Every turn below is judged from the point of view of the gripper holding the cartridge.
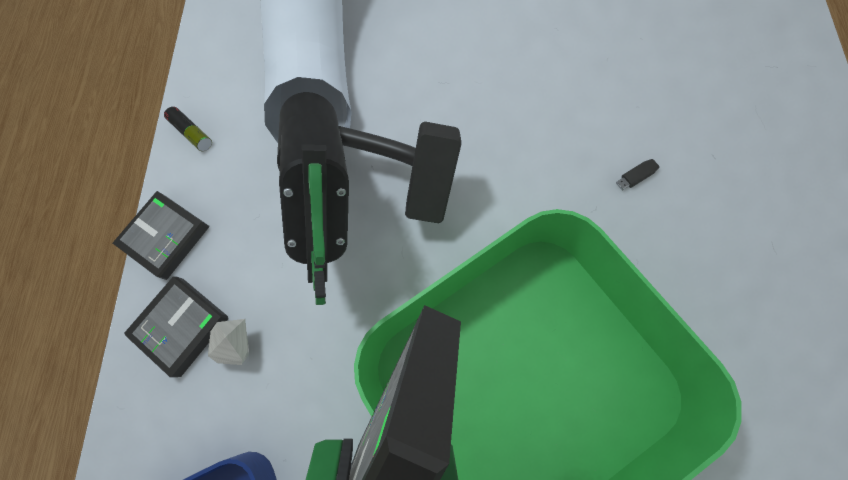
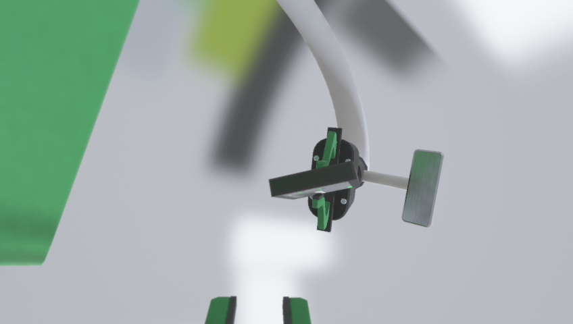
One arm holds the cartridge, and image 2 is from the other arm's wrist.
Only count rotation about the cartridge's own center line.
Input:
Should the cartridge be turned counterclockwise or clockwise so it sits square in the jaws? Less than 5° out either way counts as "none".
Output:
Counterclockwise
